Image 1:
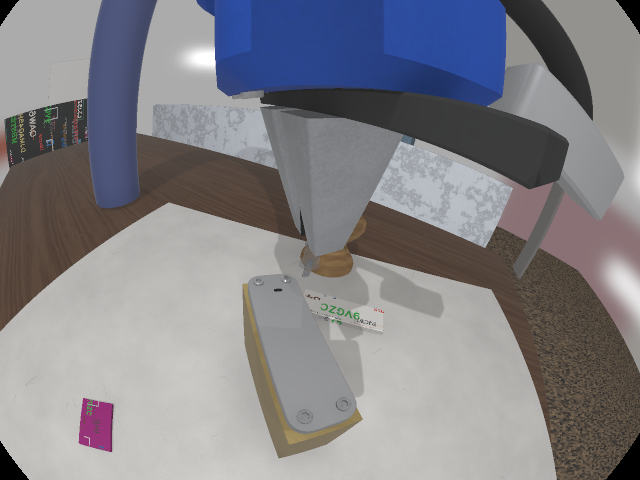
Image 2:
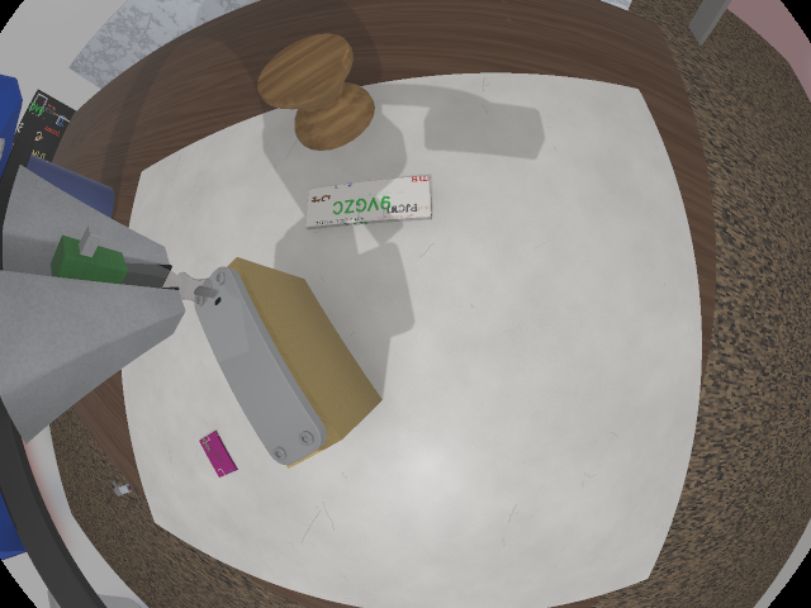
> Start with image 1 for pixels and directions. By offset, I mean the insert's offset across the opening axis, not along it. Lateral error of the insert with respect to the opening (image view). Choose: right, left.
Right
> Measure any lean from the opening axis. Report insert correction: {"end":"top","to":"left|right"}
{"end":"top","to":"left"}
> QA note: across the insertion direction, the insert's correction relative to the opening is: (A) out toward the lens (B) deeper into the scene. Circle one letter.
B
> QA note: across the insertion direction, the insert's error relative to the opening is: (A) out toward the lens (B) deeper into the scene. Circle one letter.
A
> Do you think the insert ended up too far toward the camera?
Yes
